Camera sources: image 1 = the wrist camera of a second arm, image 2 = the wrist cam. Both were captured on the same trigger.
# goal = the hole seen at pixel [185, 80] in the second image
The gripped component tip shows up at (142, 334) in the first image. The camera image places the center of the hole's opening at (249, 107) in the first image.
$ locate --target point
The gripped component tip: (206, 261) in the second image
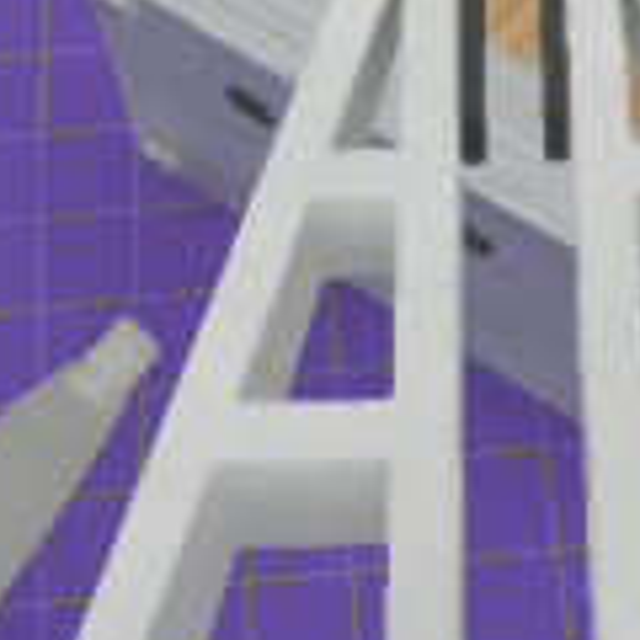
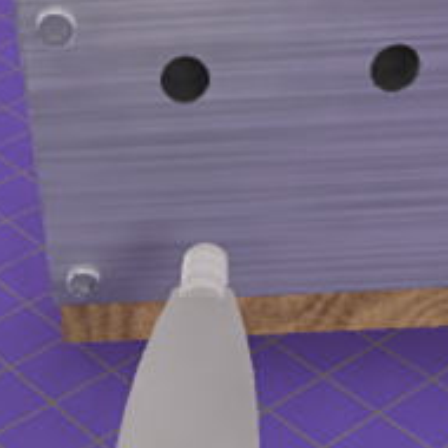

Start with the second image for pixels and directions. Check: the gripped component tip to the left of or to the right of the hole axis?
right

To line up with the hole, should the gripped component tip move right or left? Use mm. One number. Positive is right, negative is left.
-1.5

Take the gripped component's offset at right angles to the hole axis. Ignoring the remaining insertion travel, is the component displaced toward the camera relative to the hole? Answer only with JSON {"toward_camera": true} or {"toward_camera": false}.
{"toward_camera": false}

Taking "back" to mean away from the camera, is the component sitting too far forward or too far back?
too far back
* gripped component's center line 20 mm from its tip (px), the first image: (14, 476)
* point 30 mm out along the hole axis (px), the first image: (81, 323)
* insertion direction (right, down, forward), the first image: [0.54, -0.72, 0.44]
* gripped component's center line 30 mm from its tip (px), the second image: (190, 414)
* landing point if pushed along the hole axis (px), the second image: (200, 162)
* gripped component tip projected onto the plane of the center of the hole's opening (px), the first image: (271, 163)

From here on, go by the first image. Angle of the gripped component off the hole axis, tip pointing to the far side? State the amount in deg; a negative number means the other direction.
-2.2

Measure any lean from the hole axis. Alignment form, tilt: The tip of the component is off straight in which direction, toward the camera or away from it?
The tip is off straight by 2.2° toward the camera.
